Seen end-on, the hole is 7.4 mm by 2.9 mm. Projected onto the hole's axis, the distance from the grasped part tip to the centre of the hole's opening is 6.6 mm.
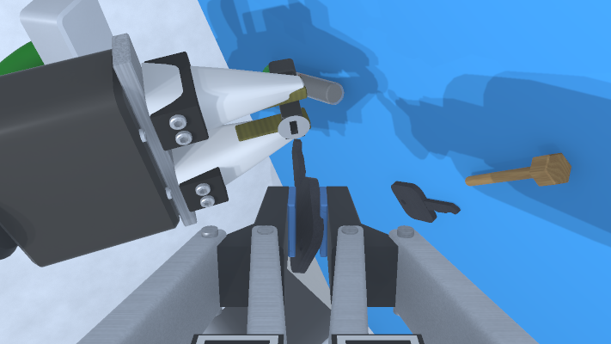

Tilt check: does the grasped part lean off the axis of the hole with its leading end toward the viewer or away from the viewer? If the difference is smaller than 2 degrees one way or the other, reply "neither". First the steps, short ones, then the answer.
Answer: Leading end at [296, 140]
50 mm back along its center line: [307, 253]
If it were straight, that would be at [319, 249]
The difference has a component of 1.3 px away from the viewer
At about 1.66 px/mm, that's 1.3 / 1.66 = 0.8 mm
Its tail end leans asin(0.8 / 50) = 1° that way, so its leading end points toward the viewer
Final answer: neither
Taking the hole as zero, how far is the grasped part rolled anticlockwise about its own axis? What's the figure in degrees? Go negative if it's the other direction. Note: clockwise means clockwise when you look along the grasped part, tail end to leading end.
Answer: -22
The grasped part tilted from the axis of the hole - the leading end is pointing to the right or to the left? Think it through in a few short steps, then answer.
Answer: Leading end at [296, 140]
50 mm back along its center line: [307, 253]
If it were straight, that would be at [319, 249]
The difference has a component of 13.1 px to the left
At about 3.08 px/mm, that's 13.1 / 3.08 = 4.3 mm
Its tail end leans asin(4.3 / 50) = 5° that way, so its leading end points to the right
Final answer: Right
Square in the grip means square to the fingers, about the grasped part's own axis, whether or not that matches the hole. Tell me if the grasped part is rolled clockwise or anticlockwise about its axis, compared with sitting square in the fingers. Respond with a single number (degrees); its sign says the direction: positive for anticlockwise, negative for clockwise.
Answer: -17
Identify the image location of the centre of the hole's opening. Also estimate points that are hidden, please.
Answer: [293, 127]
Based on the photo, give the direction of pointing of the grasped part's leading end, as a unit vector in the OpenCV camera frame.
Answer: [-0.08, -0.72, 0.69]
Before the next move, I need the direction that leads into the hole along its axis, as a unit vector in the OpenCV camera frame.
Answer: [-0.16, -0.69, 0.70]
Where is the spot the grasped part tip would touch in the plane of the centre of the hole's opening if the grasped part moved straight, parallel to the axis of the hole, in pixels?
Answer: [294, 129]
